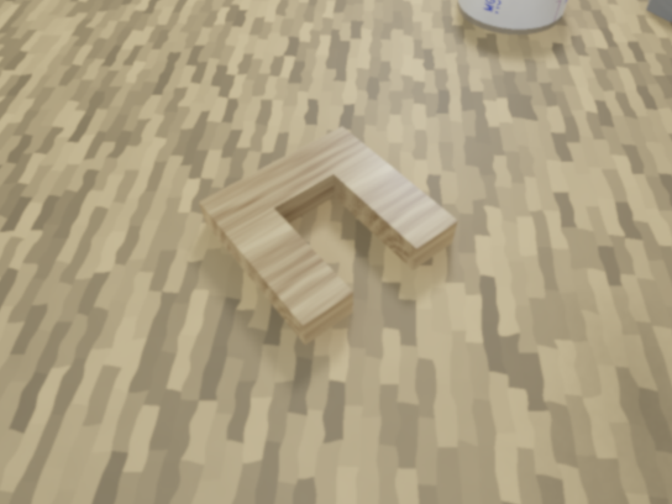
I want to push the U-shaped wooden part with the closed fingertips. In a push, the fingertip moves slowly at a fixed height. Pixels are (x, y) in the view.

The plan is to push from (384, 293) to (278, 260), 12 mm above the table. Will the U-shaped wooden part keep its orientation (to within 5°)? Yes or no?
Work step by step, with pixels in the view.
In the view, it goes mostly left.
The center of mass is at (319, 216).
The push's line passes below the center of mass.
Pushing left, below the center of mass, turns it clockwise.
Answer: No
